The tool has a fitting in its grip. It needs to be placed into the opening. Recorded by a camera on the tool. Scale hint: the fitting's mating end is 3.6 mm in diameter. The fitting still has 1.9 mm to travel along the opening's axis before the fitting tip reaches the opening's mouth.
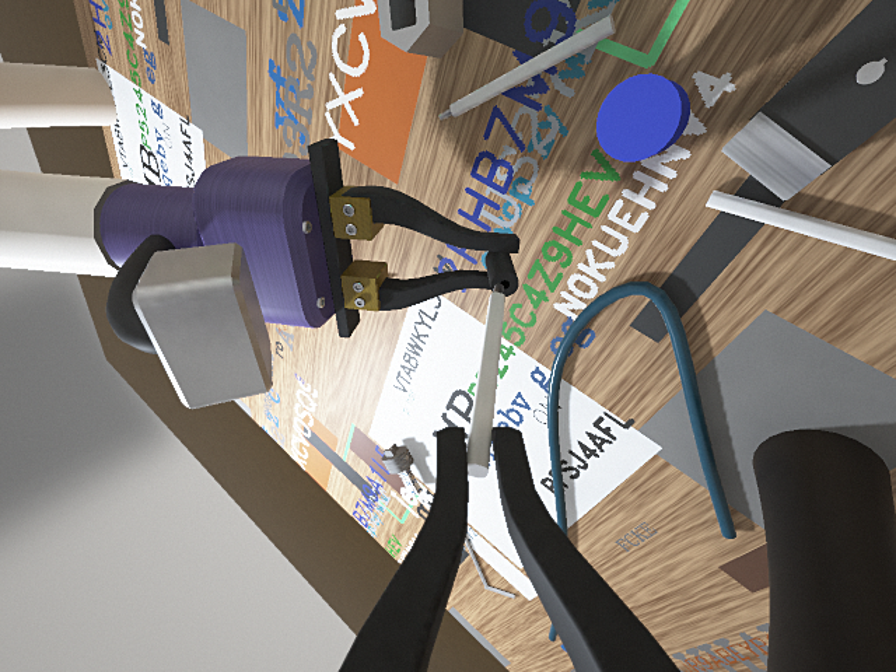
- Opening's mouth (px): [504, 284]
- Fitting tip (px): [498, 287]
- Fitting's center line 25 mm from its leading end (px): [493, 326]
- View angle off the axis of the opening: 31°
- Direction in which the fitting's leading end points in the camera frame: [0.18, -0.62, 0.76]
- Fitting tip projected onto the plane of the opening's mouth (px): [498, 284]
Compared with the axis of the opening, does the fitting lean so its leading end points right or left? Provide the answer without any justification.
Right
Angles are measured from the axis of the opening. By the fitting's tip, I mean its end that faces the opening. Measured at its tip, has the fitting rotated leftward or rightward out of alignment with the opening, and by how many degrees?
Rightward, 11°
